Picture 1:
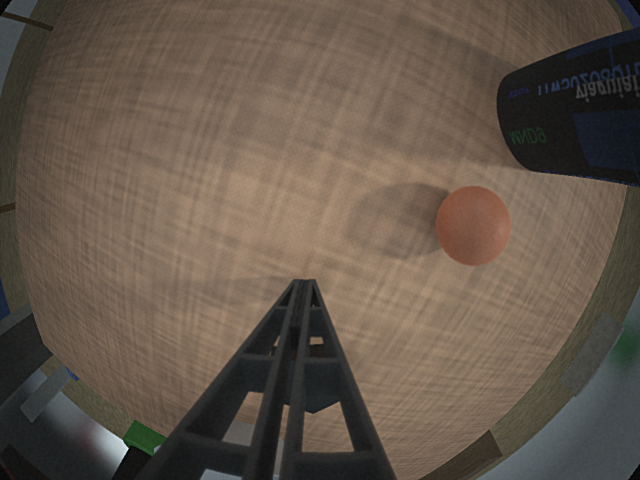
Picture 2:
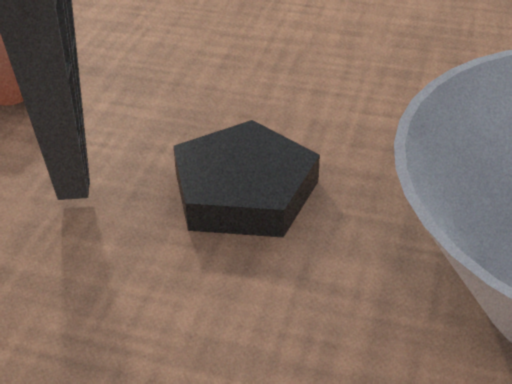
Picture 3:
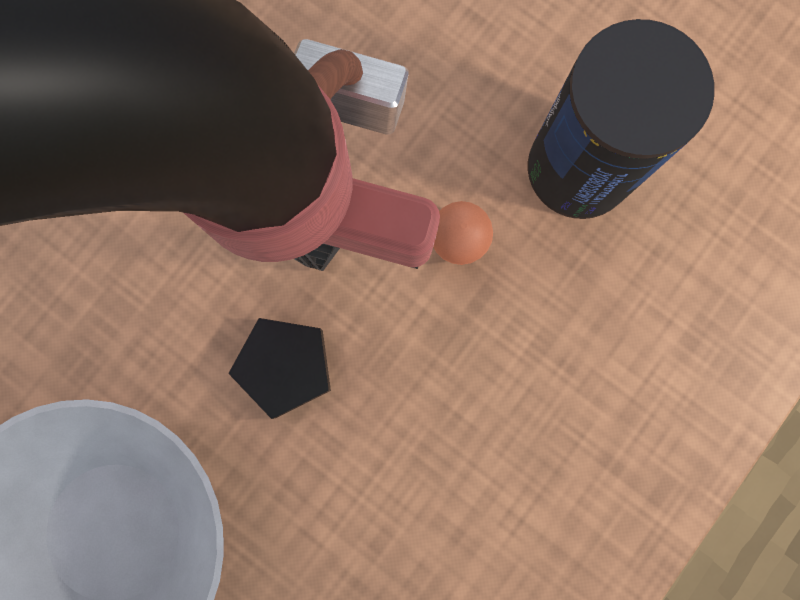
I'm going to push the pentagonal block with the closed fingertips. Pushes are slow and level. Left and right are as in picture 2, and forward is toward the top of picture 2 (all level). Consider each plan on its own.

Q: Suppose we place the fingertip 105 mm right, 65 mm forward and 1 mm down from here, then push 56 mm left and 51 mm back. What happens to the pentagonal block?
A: It slides, and turns counterclockwise by about 50° (seen from above).

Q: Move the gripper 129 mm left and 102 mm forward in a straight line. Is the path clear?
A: No

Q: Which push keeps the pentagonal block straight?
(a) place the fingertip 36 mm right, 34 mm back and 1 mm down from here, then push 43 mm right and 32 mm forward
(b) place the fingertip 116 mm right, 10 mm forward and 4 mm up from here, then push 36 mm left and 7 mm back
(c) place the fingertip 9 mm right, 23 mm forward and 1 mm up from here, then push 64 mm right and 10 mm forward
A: (b)

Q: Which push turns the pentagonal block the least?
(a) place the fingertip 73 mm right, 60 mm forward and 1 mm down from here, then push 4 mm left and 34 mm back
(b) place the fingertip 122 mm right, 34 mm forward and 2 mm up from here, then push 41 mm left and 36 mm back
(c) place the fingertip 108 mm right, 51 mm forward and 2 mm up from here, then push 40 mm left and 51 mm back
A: (a)

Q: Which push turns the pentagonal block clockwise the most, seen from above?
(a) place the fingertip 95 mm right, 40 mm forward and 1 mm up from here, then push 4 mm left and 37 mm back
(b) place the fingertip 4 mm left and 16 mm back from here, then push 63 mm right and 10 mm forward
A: (a)

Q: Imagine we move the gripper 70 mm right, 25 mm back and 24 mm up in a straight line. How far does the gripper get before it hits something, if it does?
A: All the way

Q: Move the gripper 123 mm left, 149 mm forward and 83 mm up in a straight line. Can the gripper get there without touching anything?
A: No.

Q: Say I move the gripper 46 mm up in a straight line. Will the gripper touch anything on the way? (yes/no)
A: no

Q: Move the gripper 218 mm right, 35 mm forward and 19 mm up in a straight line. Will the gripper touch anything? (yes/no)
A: yes
